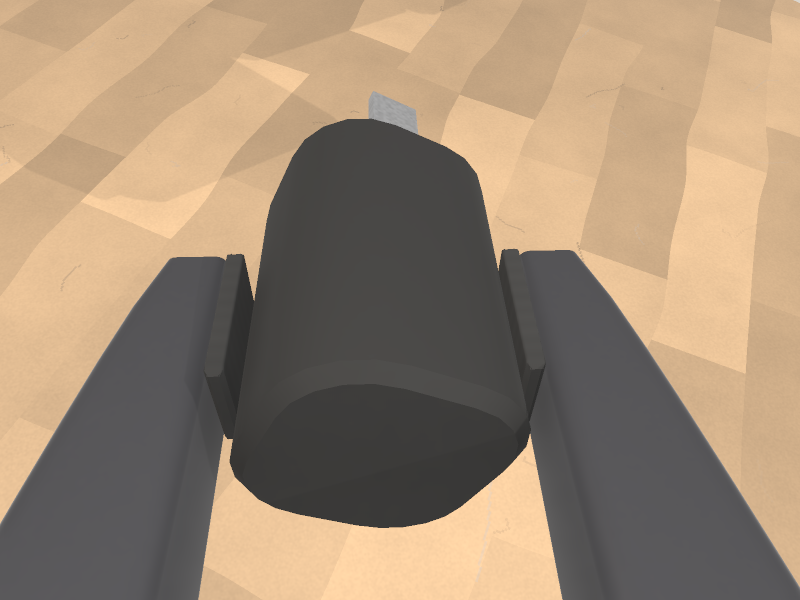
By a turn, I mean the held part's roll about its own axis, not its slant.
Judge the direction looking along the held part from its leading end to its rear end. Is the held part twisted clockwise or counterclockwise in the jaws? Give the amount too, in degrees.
Counterclockwise, 26°
